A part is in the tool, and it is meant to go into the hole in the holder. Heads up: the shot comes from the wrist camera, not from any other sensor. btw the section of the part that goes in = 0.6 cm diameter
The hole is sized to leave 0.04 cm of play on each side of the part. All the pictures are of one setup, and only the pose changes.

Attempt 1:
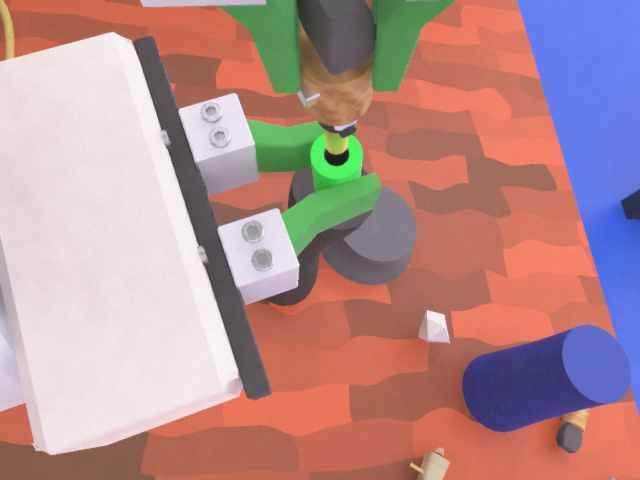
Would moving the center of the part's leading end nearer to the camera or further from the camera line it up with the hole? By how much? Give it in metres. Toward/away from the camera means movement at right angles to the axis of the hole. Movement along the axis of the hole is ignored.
0.000 m
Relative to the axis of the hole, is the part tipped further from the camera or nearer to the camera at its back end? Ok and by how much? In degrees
0 degrees

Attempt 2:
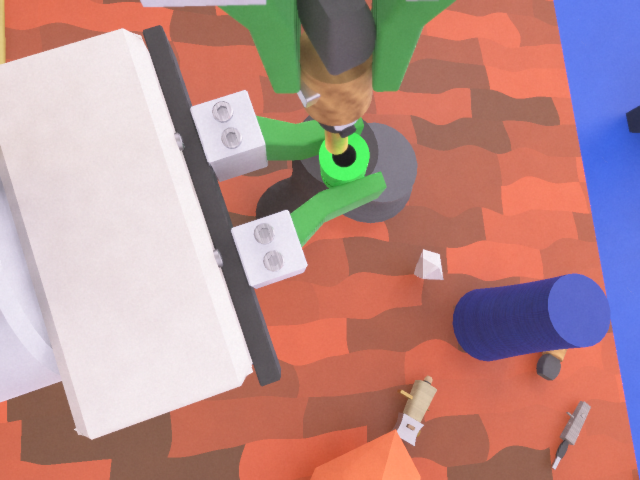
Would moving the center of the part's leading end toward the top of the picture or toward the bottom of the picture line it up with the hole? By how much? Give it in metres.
0.000 m
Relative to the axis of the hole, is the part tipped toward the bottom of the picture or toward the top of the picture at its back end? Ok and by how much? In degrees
Up, 10 degrees

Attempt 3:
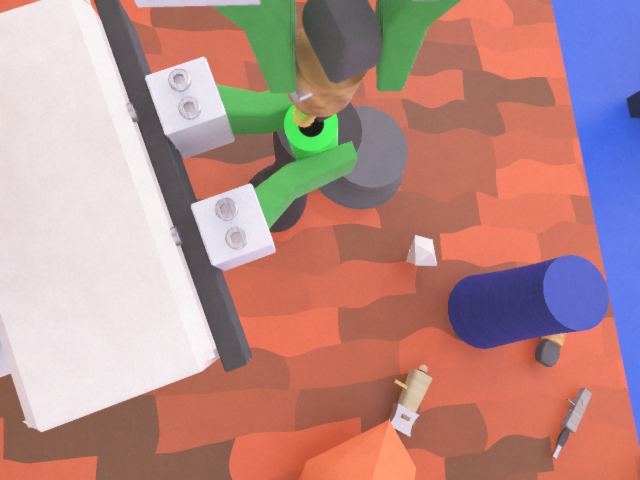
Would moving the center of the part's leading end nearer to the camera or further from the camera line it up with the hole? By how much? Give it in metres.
Nearer, 0.002 m
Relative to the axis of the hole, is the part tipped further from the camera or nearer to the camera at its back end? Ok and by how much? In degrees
Nearer, 2 degrees

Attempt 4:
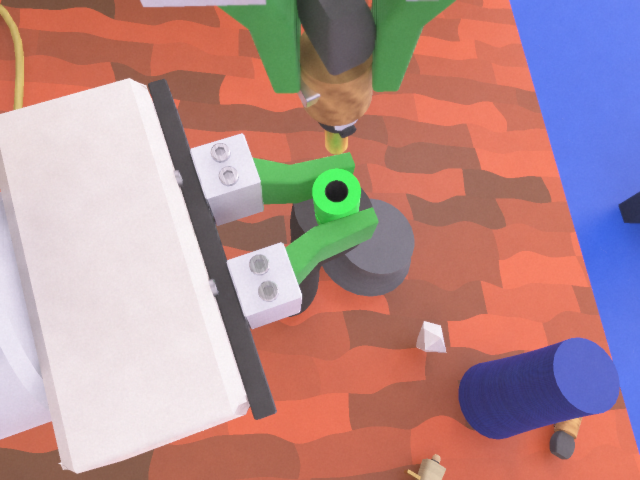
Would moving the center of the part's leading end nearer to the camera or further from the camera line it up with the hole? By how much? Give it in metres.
Nearer, 0.006 m
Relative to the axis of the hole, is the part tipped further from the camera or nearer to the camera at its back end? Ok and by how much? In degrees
0 degrees
